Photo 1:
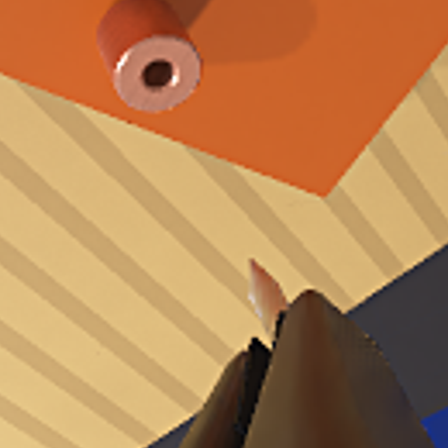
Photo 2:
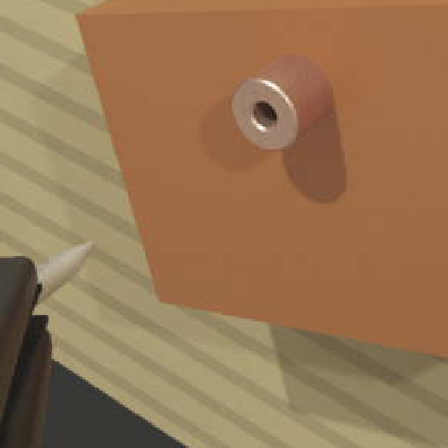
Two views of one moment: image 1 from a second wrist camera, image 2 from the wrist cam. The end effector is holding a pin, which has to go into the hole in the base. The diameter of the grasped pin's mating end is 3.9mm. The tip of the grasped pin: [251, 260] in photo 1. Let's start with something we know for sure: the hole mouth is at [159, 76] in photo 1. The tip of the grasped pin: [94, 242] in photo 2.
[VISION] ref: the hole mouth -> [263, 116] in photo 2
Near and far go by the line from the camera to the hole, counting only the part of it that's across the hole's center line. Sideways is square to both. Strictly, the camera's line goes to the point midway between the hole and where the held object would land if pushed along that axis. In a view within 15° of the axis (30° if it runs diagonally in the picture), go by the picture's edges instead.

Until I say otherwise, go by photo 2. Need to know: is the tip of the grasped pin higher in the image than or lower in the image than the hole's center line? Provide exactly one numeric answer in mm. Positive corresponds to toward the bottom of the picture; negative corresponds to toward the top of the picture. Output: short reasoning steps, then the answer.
Tip at [94, 242], hole at [263, 116]
Gap along the axis ≈ 42.7 mm
Pushed straight in, it lands at [264, 118]
Its miss has a component of 3.1 px toward the bottom of the picture
Scale that way ≈ 5.89 px/mm
Offset = 3.1 / 5.89 = 0.5 mm
Answer: 0.5
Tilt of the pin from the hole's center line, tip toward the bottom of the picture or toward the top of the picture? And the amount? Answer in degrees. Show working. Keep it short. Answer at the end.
Tip at [94, 242]
10 mm back along its center line: [46, 279]
If it were straight, that would be at [44, 279]
The difference has a component of 1.8 px toward the bottom of the picture
At about 7.5 px/mm, that's 1.8 / 7.5 = 0.2 mm
Its rear end leans asin(0.2 / 10) = 1° that way, so its tip points toward the top of the picture
Answer: 1° up
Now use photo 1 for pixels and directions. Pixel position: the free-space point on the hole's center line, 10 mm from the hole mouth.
[178, 114]
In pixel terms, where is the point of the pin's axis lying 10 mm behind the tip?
[275, 312]
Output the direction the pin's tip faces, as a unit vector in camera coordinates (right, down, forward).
[-0.32, -0.67, 0.67]
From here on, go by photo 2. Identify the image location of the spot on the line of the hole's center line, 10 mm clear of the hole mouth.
[228, 141]
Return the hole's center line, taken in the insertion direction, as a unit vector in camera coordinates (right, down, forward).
[0.56, -0.40, 0.72]
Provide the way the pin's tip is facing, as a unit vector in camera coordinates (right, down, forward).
[0.53, -0.40, 0.75]
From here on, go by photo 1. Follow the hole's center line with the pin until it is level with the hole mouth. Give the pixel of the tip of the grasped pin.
[159, 73]
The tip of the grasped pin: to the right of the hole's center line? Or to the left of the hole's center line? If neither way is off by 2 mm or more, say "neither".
neither
